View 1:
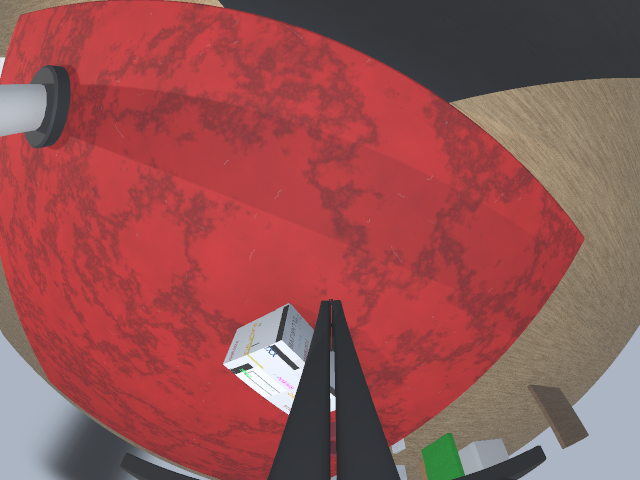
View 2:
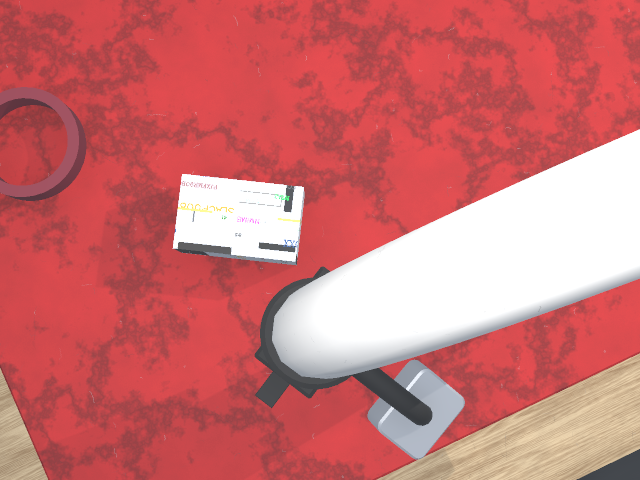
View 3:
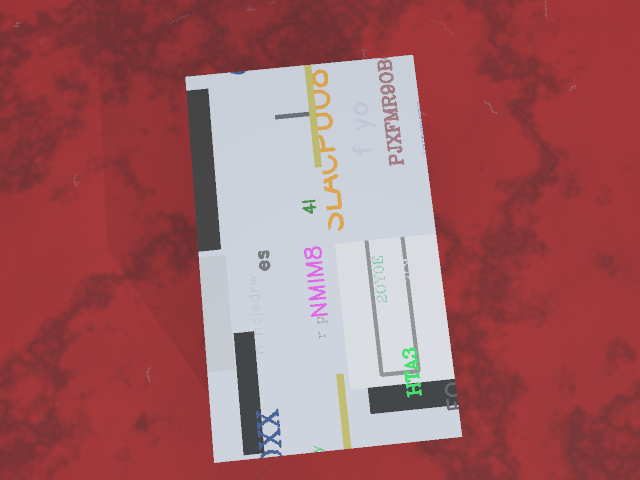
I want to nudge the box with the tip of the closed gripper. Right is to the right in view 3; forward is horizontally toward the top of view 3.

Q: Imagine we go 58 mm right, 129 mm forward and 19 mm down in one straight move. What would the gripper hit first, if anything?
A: Nothing
